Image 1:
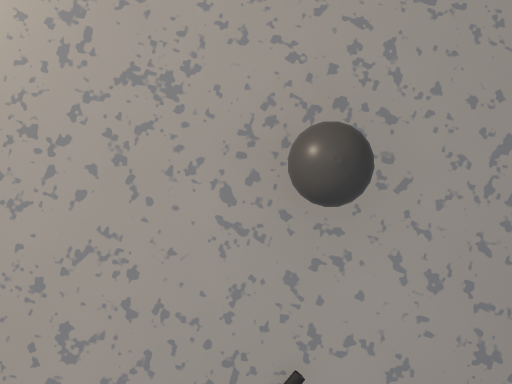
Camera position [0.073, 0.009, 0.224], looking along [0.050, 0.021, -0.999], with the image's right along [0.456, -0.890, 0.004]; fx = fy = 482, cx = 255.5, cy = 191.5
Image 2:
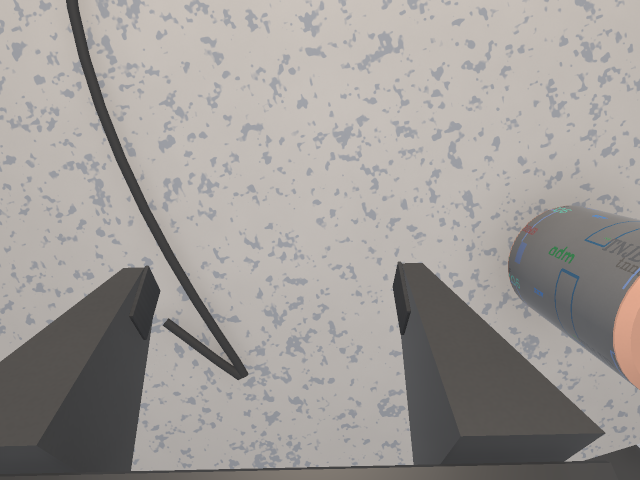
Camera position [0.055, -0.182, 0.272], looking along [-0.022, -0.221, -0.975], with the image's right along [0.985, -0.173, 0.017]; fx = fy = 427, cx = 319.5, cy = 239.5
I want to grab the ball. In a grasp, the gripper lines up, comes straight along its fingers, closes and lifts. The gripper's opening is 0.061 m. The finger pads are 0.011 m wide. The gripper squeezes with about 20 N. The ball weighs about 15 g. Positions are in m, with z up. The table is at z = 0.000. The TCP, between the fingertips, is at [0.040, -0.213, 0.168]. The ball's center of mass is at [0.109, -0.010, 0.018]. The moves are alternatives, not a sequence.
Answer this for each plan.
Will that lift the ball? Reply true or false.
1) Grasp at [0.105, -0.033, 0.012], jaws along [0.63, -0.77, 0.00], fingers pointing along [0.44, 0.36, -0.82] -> false
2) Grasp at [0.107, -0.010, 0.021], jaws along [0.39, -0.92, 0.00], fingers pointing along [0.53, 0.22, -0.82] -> true
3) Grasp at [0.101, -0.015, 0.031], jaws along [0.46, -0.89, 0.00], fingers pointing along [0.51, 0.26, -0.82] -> false
